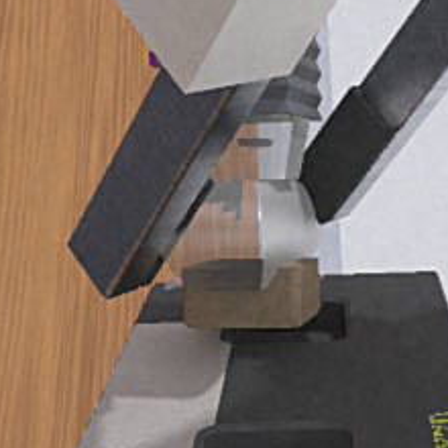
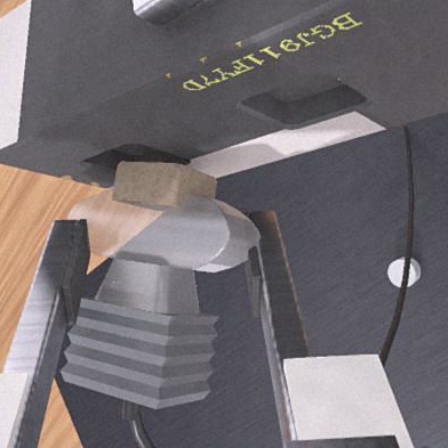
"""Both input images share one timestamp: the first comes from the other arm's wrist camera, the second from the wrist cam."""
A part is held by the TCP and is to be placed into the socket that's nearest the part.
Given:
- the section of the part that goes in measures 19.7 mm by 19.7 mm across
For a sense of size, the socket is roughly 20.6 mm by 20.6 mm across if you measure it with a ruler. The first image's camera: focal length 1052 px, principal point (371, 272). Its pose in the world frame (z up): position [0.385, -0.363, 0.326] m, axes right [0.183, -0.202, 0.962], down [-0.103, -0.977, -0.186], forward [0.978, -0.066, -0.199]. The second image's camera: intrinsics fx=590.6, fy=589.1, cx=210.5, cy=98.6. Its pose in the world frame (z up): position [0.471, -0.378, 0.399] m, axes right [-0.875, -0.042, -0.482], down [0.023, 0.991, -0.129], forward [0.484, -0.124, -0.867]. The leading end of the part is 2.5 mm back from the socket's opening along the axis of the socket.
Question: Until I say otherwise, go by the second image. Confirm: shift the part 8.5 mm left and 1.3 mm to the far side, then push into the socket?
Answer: Not yet. Swing the part's tail end 9 deg right and 10 deg to the near side, pivoting on its leading end. Turn it 10 deg counterclockwise, as seen from its tail end. Then make that move, and slide it straight in.
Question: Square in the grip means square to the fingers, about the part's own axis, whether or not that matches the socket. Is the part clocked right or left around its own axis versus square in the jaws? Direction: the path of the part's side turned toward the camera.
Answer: left
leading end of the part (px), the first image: (254, 319)
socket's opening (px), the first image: (287, 318)
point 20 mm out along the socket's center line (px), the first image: (282, 208)
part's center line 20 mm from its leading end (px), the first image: (250, 201)
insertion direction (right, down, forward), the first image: [0.02, 0.95, 0.32]
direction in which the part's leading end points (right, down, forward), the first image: [0.03, 1.00, 0.09]
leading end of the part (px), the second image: (168, 169)
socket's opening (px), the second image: (135, 162)
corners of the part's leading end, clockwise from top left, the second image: (117, 161), (178, 163), (217, 178), (160, 175)
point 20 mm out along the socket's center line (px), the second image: (134, 240)
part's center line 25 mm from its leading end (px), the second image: (153, 269)
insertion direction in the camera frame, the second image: [-0.04, -0.91, 0.41]
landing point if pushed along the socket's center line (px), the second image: (168, 160)
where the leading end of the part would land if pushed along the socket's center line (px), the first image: (255, 333)
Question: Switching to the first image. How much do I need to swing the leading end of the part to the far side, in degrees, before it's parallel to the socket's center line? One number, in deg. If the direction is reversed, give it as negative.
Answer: 13
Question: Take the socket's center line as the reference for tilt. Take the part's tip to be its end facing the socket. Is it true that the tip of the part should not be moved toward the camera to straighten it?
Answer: Yes
